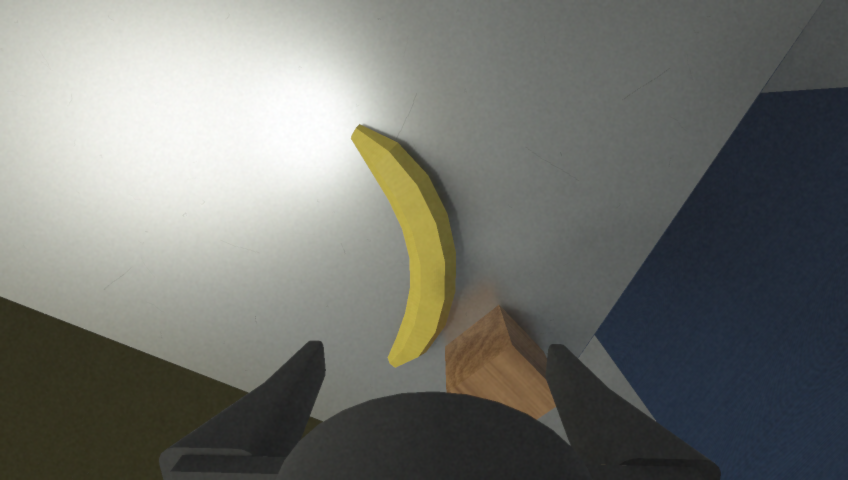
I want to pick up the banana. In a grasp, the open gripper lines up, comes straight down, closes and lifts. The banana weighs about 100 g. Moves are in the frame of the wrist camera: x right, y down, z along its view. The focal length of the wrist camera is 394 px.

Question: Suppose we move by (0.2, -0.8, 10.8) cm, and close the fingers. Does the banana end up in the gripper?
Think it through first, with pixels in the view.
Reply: Open fingertips: (367, 299) and (500, 300)
Their height above the table: 3.3 cm
Way in: clear.
Between the pads: nothing. They close 0.4 cm short of it.
Answer: No.

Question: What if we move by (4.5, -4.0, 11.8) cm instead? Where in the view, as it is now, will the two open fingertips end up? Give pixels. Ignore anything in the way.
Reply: (429, 251) and (558, 252)

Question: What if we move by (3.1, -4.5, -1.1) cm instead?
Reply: (397, 248) and (636, 250)

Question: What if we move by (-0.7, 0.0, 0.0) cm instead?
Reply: (307, 357) and (529, 361)

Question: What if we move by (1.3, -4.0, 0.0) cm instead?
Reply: (356, 261) and (579, 263)
